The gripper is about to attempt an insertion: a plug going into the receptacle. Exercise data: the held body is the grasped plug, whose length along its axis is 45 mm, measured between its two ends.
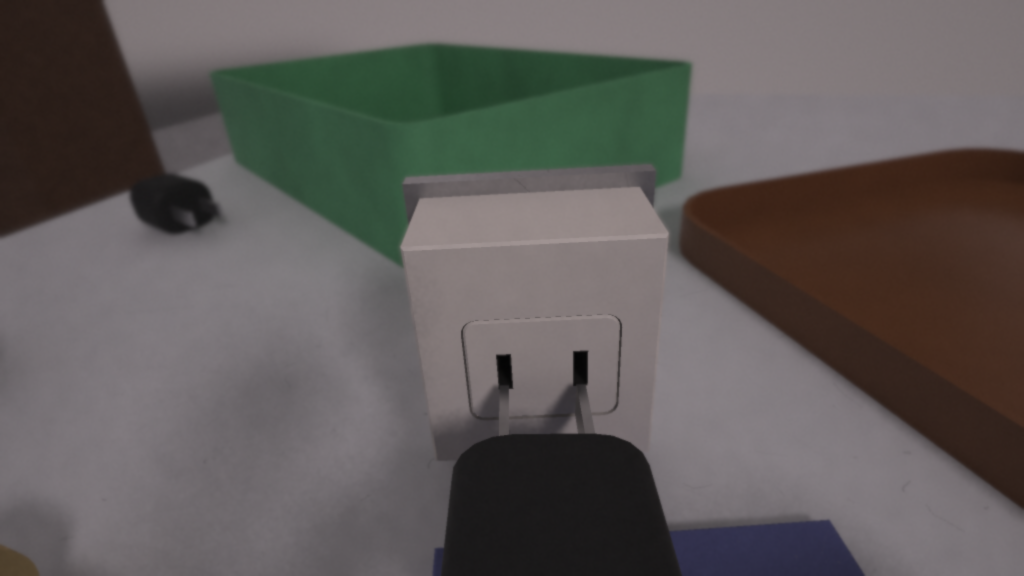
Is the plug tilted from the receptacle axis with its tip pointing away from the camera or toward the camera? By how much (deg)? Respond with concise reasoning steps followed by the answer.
If it were straight, the plug would be seen about 40° from end-on
It's seen about 40° from end-on
Its tail end leans 40 - 40 = 0°
Answer: 0°
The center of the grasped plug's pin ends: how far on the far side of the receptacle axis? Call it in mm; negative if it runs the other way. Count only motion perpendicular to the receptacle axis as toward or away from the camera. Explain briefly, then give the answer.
Tip at x=542, y=398, receptacle at x=542, y=370
Gap along the axis ≈ 2.0 mm
Pushed straight in, it lands at x=541, y=390
Its miss has a component of 20.2 px away from the camera
Scale that way ≈ 4.68 px/mm
Offset = 20.2 / 4.68 = 4.3 mm
Answer: +4.3
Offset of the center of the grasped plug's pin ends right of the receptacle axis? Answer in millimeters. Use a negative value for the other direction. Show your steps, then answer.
Tip at x=542, y=398, receptacle at x=542, y=370
Gap along the axis ≈ 2.0 mm
Pushed straight in, it lands at x=541, y=390
Its miss has a component of 2.6 px left
Scale that way ≈ 5.91 px/mm
Offset = 2.6 / 5.91 = 0.4 mm
Answer: -0.4
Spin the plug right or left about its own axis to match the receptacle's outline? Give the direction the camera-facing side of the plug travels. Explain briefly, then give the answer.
Across its tip, its midline runs from x=500, y=398 to x=584, y=397
Matched to the receptacle, that would run from x=500, y=400 to x=584, y=396
So it's rolled about 3° right
Answer: left
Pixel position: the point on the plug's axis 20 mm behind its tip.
x=550, y=494
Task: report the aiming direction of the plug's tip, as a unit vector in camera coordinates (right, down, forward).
[-0.01, -0.48, 0.88]
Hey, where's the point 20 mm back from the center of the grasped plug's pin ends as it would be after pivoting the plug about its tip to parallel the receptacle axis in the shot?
x=550, y=494
